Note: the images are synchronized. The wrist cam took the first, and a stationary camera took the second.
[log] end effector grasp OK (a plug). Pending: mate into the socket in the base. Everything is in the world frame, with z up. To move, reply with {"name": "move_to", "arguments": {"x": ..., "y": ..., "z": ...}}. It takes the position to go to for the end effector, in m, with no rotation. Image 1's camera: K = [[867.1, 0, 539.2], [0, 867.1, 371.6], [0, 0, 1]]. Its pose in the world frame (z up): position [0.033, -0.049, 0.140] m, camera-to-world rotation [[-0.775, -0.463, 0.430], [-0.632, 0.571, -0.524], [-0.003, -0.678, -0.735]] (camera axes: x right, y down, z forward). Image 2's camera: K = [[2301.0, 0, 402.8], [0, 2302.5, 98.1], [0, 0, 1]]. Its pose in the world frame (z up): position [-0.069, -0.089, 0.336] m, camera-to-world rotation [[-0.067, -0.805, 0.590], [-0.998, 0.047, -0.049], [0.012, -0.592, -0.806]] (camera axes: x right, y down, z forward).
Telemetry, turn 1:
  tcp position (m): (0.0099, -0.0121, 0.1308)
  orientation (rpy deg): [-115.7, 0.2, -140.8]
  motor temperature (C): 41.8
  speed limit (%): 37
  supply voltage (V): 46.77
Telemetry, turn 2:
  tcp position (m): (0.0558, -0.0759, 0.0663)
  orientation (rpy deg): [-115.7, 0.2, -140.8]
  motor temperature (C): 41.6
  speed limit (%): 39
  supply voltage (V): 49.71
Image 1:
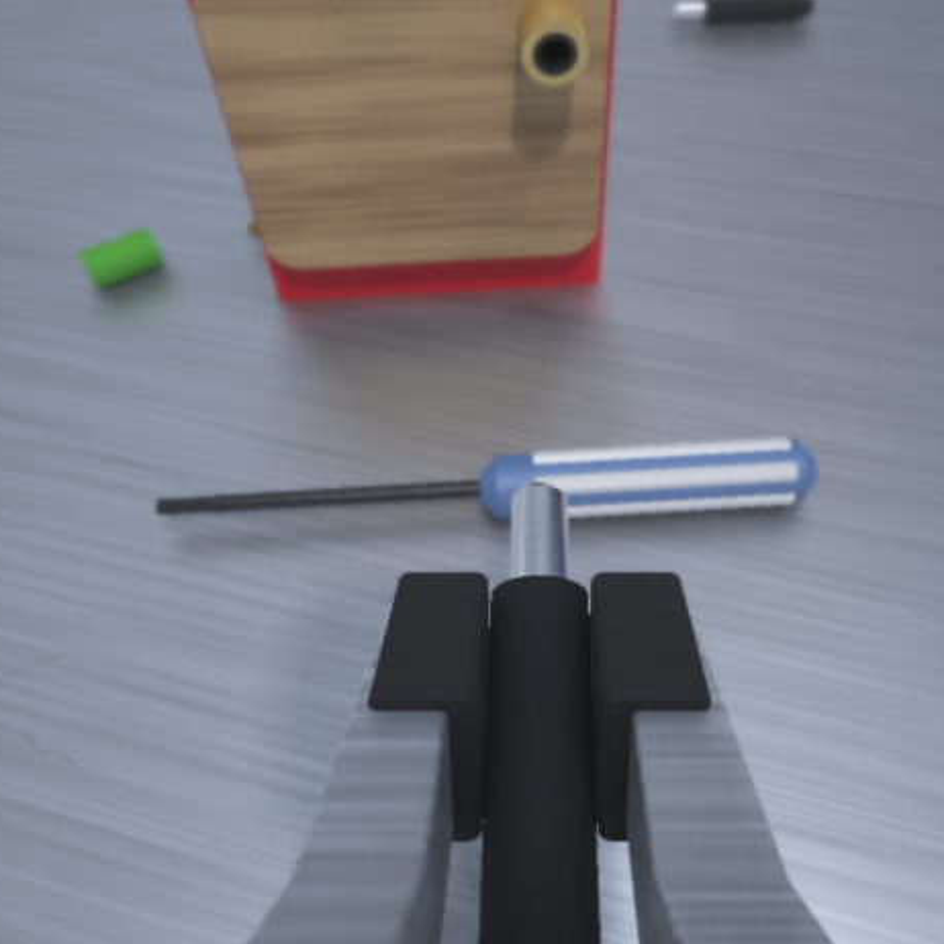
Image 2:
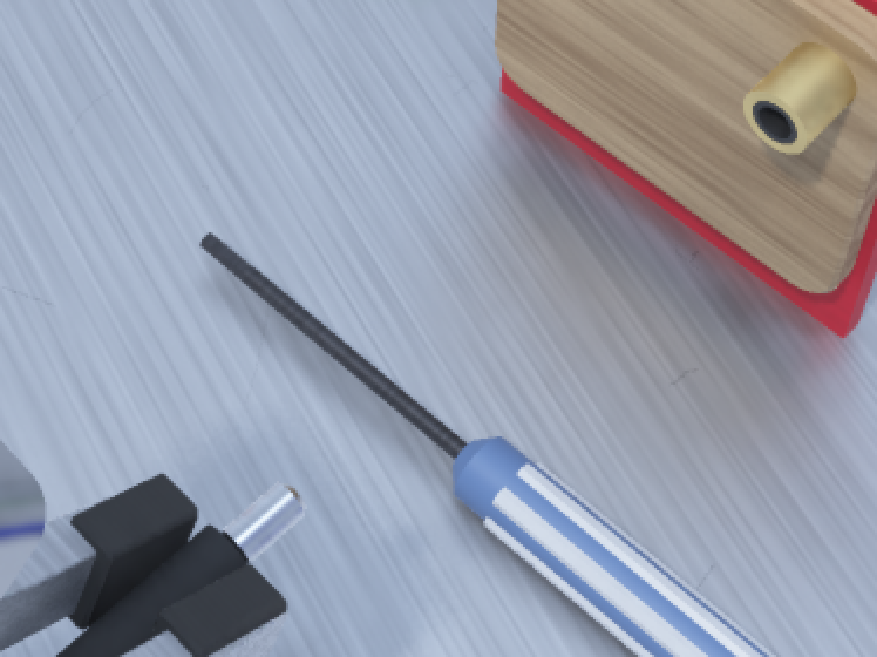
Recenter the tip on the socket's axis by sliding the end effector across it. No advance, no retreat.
{"name": "move_to", "arguments": {"x": 0.0487, "y": -0.0827, "z": 0.0665}}
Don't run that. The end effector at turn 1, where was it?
(0.0099, -0.0121, 0.1308)
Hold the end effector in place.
{"name": "move_to", "arguments": {"x": 0.0558, "y": -0.0759, "z": 0.0663}}
